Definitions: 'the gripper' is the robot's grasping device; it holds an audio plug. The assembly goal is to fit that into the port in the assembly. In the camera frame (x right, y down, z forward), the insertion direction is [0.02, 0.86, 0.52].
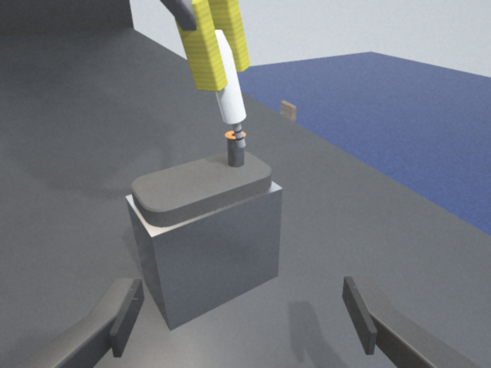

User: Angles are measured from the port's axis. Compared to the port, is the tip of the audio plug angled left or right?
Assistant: Right.

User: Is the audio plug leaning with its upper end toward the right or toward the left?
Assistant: Its upper end is leaning toward the left.

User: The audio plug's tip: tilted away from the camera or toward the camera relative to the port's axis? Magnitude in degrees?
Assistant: Away, 9°

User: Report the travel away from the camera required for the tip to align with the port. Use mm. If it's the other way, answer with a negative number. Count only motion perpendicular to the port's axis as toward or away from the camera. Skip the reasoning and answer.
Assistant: 14.0

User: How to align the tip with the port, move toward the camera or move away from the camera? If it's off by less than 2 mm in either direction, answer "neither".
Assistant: Away
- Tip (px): (241, 146)
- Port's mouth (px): (235, 134)
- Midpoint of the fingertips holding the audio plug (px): (224, 77)
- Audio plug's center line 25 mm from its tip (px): (228, 92)
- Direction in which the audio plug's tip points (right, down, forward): [0.21, 0.75, 0.63]
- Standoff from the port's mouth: 0.4 mm
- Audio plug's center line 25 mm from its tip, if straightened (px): (240, 87)
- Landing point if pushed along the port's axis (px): (241, 147)
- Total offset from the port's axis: 14.3 mm
